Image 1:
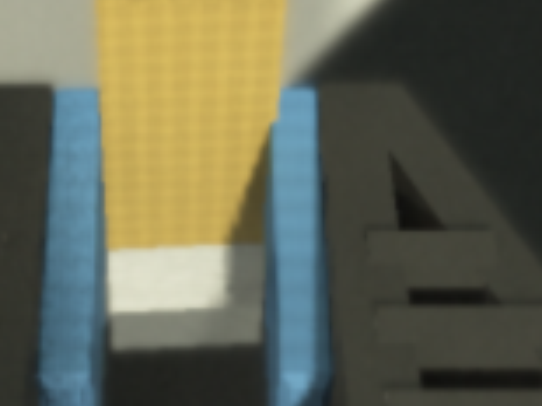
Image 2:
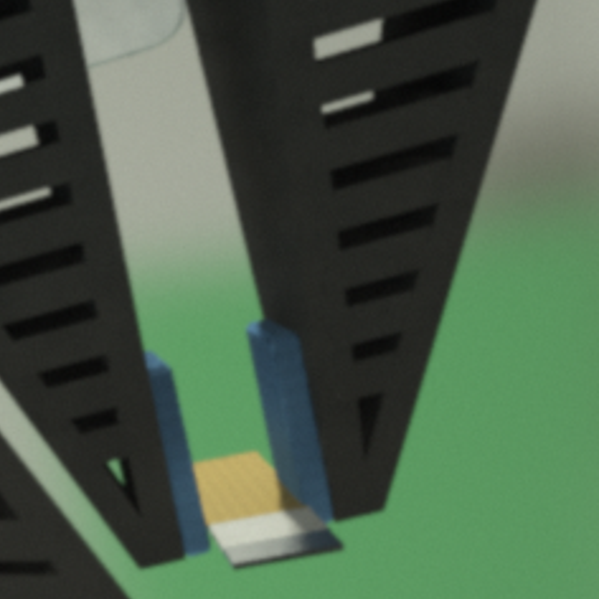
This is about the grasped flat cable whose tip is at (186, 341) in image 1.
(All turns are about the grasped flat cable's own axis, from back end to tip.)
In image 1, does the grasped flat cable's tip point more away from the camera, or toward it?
Away
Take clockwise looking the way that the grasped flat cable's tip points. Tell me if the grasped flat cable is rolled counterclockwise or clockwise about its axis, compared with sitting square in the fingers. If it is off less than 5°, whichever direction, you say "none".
none
